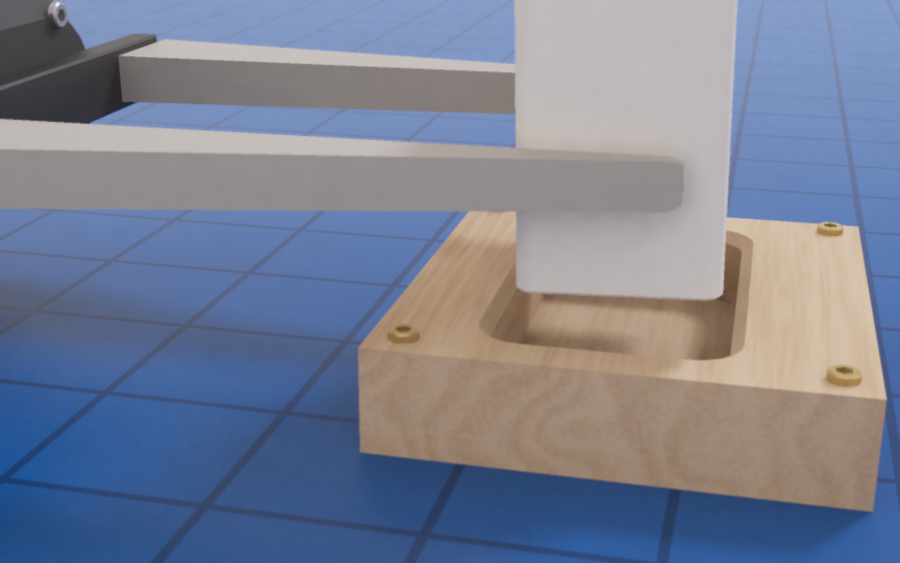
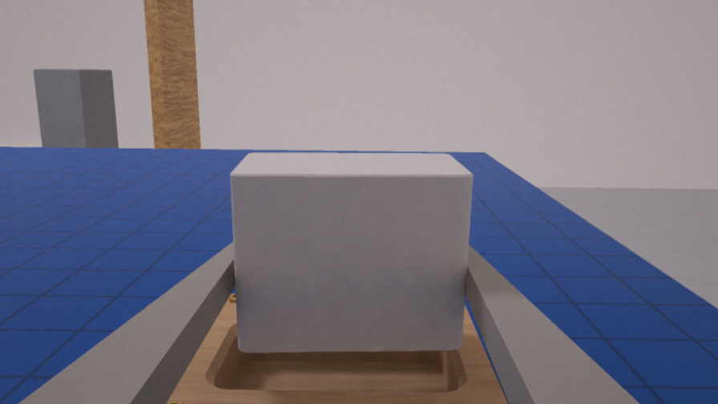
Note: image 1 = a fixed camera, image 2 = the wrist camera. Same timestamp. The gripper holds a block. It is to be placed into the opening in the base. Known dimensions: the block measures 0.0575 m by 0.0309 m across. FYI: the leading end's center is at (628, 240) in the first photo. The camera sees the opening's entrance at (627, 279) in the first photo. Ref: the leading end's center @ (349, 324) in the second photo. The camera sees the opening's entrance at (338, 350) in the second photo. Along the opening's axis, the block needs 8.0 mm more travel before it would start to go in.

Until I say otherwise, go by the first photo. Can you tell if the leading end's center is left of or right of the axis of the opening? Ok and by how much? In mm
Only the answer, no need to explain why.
0 mm
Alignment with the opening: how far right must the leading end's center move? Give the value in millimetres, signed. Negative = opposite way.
0
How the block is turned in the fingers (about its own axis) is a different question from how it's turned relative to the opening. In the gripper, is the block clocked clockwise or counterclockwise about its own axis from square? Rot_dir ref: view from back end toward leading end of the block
Counterclockwise
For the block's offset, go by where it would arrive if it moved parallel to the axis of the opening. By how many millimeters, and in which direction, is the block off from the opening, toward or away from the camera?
3 mm toward the camera
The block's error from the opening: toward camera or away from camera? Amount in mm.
Toward camera, 3 mm.
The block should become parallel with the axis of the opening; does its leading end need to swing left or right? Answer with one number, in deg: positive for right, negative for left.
-2
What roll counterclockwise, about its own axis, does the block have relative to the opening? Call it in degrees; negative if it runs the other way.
3
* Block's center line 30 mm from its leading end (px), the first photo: (632, 62)
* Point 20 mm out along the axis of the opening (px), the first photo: (633, 166)
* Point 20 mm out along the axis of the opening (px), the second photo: (338, 283)
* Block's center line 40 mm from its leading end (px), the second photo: (351, 184)
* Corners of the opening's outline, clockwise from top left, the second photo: (240, 320), (442, 323), (463, 388), (207, 384)
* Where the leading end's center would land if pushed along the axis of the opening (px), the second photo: (349, 350)
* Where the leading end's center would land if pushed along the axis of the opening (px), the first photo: (625, 284)
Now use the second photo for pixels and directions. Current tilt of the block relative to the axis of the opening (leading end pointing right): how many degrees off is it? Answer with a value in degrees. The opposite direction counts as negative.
0
